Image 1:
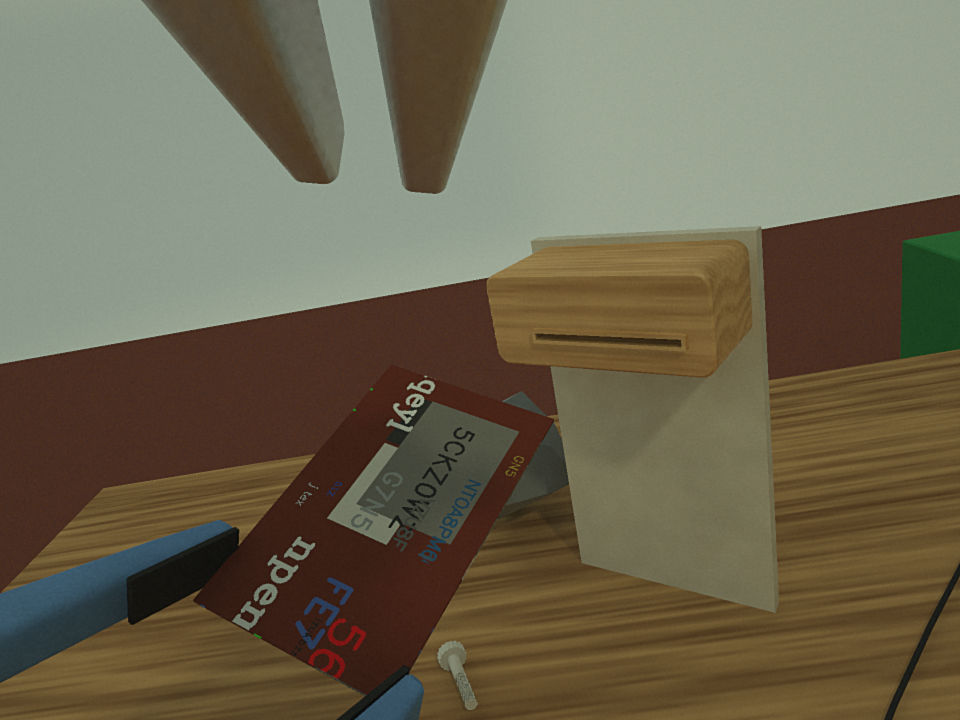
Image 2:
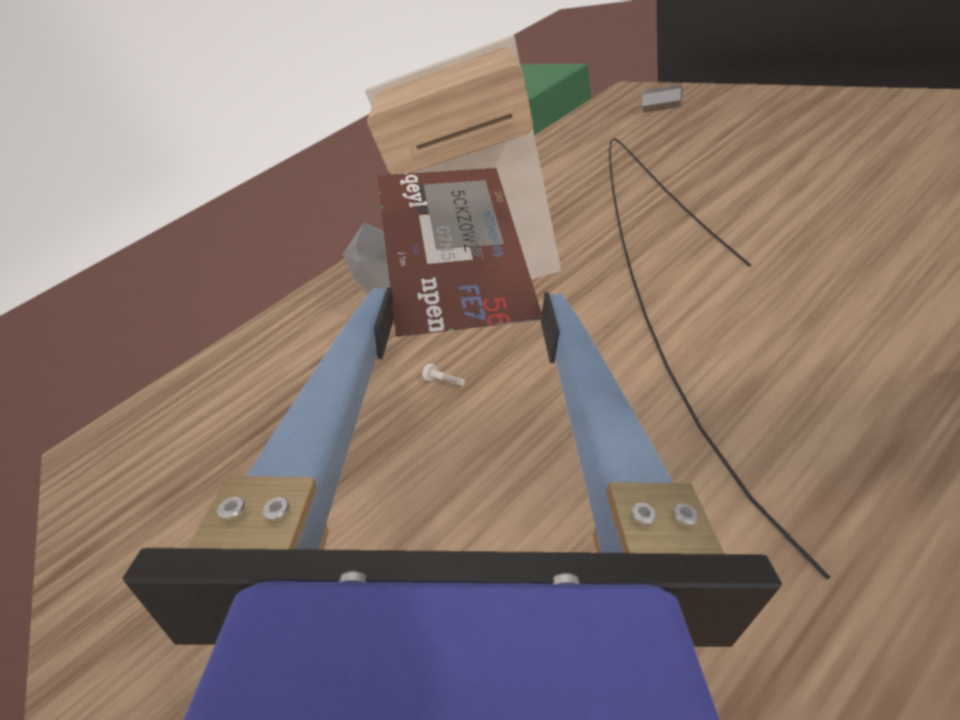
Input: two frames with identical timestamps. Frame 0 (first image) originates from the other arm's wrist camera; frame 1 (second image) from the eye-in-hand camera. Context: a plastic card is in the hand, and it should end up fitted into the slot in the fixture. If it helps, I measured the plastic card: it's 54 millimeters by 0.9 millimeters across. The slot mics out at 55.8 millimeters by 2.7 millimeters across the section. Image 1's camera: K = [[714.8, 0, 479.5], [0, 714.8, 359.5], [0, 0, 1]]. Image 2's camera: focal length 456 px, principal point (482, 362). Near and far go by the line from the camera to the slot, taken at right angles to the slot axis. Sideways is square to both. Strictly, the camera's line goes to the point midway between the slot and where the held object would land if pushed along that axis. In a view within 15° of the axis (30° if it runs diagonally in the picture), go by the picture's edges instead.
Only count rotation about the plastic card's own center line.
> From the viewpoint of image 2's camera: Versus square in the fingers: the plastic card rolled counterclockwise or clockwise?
Clockwise
